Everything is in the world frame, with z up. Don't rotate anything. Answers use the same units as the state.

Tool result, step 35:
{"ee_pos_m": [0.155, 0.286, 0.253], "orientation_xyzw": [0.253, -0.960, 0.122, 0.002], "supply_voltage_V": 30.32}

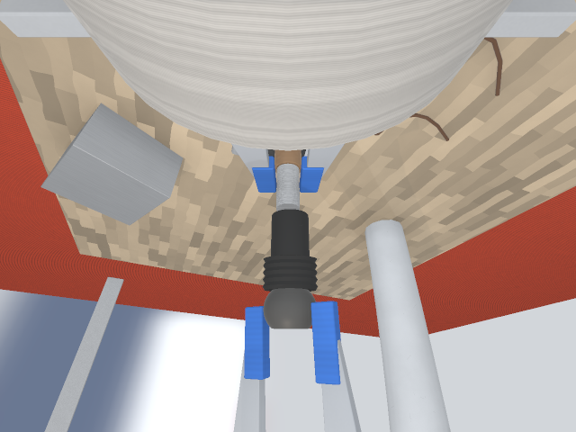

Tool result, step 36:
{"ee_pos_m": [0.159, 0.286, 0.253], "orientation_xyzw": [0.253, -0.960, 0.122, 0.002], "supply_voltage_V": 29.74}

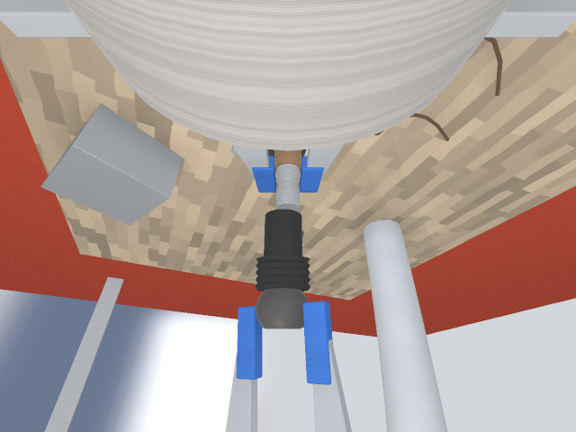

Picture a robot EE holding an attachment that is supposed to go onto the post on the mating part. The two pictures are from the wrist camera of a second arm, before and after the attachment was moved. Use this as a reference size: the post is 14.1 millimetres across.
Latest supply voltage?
29.74 V
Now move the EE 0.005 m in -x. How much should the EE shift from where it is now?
[-0.005, 0.000, 0.000]
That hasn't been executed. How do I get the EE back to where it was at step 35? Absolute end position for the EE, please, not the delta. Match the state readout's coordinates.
[0.155, 0.286, 0.253]
